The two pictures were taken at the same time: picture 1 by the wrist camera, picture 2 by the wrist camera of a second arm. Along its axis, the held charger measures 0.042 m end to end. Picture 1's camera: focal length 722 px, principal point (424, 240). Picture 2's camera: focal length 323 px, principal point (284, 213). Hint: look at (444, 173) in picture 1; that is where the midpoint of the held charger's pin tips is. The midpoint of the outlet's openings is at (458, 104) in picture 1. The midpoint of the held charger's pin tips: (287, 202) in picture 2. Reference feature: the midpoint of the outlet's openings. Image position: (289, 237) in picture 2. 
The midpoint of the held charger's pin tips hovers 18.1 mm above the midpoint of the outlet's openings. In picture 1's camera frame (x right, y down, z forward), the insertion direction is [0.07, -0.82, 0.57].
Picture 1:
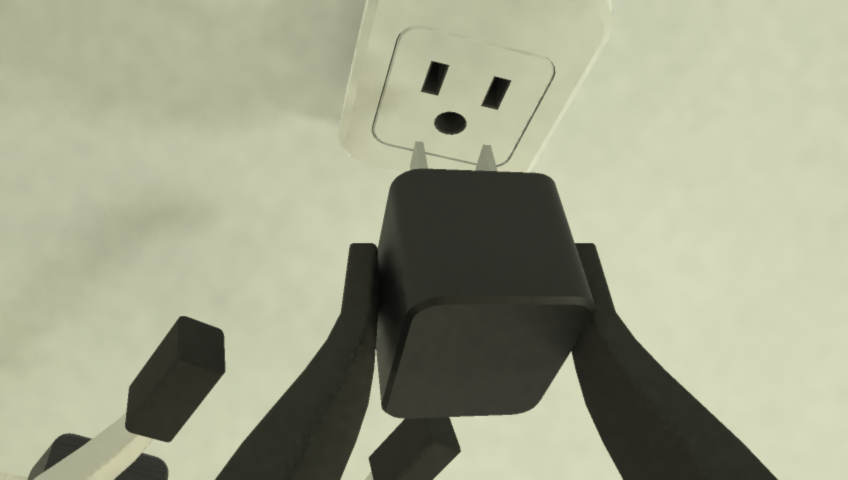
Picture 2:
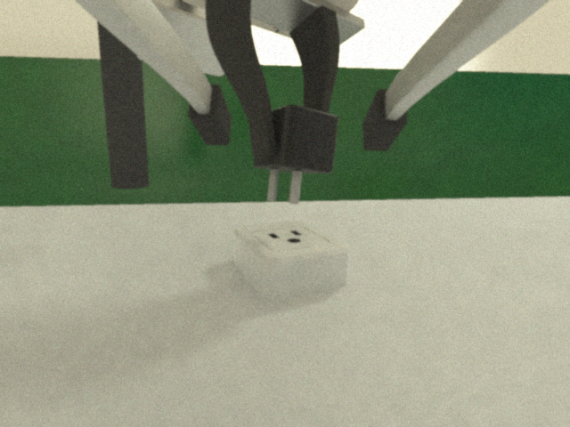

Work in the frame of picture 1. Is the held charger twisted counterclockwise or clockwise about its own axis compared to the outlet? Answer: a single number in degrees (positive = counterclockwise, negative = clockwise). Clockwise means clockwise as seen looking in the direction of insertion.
4
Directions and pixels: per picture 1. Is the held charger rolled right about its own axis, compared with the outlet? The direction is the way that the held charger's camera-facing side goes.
no
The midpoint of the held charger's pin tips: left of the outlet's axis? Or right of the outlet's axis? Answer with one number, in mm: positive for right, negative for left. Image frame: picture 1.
-1.9
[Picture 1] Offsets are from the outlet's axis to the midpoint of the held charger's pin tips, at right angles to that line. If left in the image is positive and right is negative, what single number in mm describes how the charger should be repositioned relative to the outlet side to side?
-1.9 mm
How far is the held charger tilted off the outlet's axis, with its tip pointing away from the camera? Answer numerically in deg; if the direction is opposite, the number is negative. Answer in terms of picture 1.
4
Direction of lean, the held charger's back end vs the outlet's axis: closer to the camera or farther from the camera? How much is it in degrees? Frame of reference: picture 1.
4° closer
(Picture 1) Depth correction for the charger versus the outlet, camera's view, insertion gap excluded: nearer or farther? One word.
nearer
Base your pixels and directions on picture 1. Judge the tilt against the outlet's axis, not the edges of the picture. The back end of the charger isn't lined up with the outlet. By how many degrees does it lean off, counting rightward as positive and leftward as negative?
+11°
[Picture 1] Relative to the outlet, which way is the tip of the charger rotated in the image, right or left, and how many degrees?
Left, 11 degrees
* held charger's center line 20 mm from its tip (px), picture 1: (460, 255)
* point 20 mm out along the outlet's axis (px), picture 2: (289, 198)
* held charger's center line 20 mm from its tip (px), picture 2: (291, 162)
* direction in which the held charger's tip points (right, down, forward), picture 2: [-0.11, 0.99, 0.06]
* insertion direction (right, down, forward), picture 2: [-0.01, 0.97, 0.24]
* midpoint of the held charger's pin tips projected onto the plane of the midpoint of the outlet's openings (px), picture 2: (287, 238)
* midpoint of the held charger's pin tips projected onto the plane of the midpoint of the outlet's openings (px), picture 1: (448, 106)
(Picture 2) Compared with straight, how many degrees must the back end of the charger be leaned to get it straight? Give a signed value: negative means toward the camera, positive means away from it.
-10°
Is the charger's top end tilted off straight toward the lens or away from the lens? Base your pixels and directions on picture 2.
Away from the lens, 10 degrees.
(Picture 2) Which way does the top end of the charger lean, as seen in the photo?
Right
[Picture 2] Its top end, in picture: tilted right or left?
right
